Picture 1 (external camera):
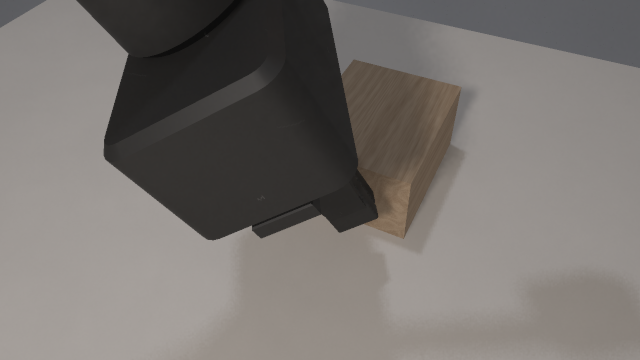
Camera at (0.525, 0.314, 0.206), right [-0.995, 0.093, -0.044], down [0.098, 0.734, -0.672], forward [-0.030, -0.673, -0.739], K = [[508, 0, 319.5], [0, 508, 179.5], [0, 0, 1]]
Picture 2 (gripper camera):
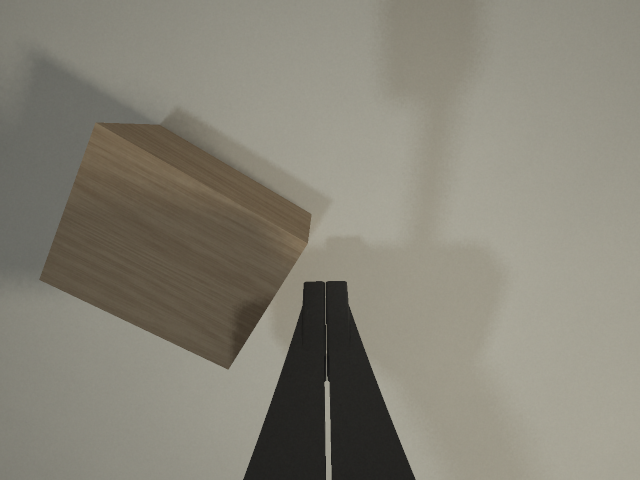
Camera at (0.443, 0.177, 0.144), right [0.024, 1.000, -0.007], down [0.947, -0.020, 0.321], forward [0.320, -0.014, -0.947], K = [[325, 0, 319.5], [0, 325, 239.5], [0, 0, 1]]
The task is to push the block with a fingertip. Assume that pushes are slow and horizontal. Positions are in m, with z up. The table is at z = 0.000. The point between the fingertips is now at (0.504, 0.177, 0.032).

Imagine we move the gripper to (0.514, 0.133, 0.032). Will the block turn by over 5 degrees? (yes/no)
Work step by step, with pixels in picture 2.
The push goes from (325, 295) to (217, 320).
In picture 2, it goes mostly left.
The center of mass is at (192, 242). Projected to the push's height, it's at (180, 253).
The push's line passes below the center of mass.
Pushing left, below the center of mass, turns it clockwise.
Answer: yes

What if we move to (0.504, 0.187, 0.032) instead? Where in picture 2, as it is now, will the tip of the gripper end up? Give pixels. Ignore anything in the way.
(351, 295)

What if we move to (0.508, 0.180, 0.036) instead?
(335, 309)

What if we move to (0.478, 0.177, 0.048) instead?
(324, 246)

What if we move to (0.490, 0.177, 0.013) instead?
(324, 244)
